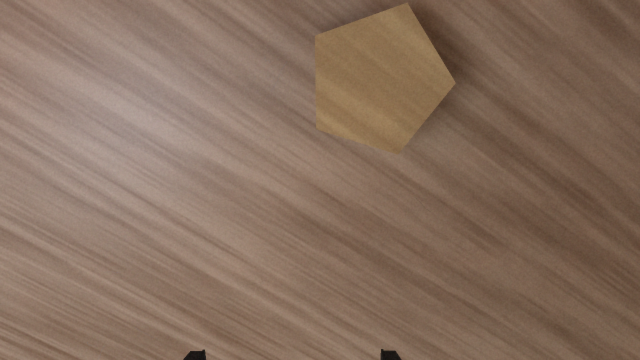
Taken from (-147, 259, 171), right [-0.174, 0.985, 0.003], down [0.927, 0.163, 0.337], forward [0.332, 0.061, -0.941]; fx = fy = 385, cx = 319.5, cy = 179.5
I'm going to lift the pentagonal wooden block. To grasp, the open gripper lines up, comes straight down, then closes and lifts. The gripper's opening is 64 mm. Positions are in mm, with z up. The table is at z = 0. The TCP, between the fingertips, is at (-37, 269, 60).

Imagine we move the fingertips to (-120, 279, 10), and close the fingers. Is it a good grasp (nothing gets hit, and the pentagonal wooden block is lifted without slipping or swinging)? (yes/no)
yes

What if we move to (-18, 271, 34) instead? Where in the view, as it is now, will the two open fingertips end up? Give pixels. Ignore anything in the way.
(224, 346) and (367, 346)

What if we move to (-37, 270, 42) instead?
(221, 325) and (377, 325)

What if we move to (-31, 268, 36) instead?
(217, 326) and (366, 326)
